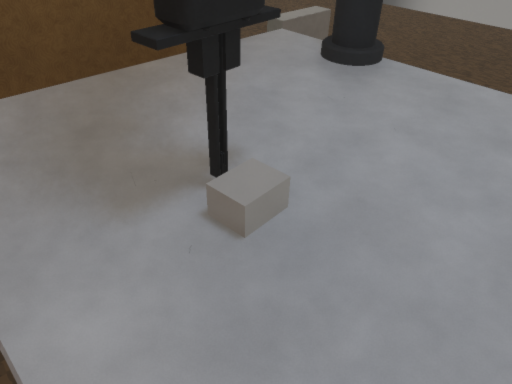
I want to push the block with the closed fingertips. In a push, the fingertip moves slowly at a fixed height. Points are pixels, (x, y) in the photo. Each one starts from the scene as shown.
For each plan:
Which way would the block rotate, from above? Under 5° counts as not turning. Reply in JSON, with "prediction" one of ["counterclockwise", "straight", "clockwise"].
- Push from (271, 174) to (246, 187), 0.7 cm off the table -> {"prediction": "counterclockwise"}
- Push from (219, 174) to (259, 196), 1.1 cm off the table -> {"prediction": "clockwise"}
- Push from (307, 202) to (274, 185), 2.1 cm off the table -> {"prediction": "counterclockwise"}
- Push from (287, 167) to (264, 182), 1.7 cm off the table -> {"prediction": "straight"}
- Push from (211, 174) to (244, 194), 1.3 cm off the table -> {"prediction": "straight"}
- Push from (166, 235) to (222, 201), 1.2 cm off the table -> {"prediction": "clockwise"}
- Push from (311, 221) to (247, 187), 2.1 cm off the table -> {"prediction": "straight"}
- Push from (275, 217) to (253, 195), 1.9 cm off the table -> {"prediction": "straight"}
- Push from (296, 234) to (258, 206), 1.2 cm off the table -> {"prediction": "straight"}
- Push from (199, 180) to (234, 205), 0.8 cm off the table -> {"prediction": "counterclockwise"}
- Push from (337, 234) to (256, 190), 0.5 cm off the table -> {"prediction": "counterclockwise"}
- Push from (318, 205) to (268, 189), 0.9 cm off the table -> {"prediction": "counterclockwise"}
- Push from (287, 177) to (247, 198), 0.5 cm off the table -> {"prediction": "counterclockwise"}
